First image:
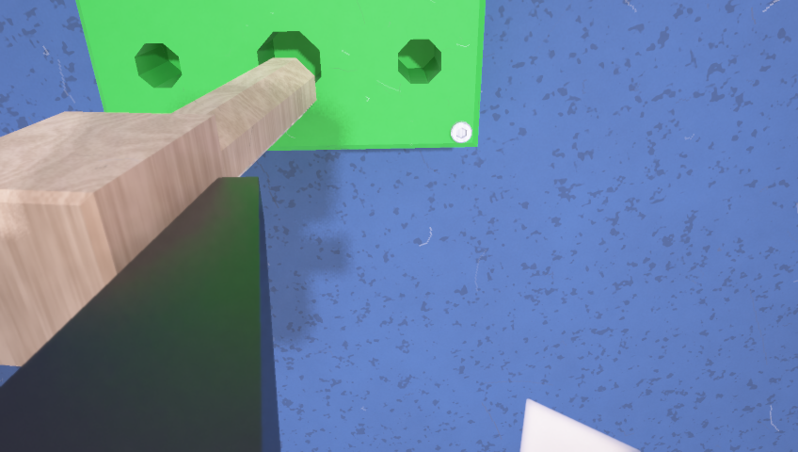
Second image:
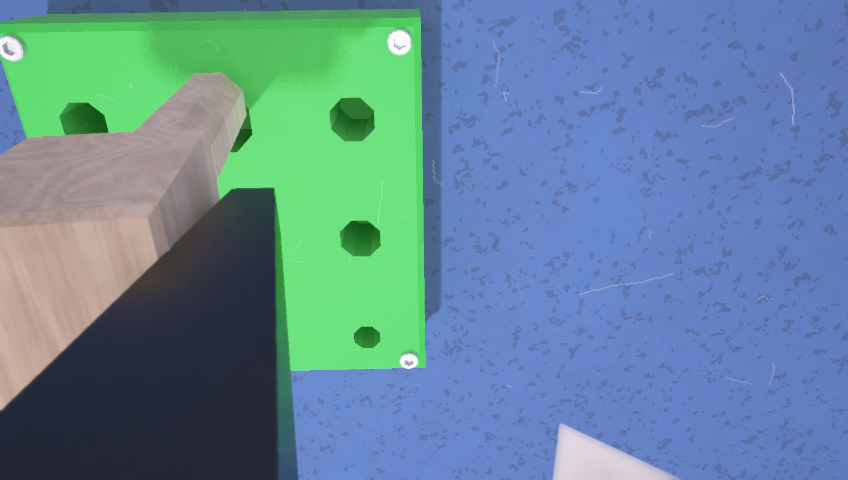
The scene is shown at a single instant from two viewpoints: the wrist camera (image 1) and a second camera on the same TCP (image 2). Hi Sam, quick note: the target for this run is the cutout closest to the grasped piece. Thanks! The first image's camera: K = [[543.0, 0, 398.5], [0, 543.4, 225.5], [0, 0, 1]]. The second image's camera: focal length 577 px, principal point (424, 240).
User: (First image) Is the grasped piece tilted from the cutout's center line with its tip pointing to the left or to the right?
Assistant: right

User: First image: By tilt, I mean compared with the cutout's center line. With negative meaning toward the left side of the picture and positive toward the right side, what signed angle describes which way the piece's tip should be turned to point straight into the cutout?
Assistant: -8.1°

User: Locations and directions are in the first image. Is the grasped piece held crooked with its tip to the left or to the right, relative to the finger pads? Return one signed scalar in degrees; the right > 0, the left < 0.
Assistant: 8.1

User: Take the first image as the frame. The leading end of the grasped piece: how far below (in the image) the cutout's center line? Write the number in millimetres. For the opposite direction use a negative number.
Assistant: 6
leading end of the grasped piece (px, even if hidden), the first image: (288, 86)
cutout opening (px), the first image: (289, 64)
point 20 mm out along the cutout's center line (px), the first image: (276, 78)
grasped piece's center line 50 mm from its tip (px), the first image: (211, 144)
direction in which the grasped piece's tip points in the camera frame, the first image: [0.12, -0.45, 0.89]
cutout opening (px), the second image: (218, 122)
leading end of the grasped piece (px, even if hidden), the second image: (214, 103)
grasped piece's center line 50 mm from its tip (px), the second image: (170, 164)
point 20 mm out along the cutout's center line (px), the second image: (194, 144)
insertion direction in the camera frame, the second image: [-0.02, -0.45, 0.89]
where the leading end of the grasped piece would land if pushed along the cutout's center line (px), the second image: (216, 101)
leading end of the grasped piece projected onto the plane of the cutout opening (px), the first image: (289, 84)
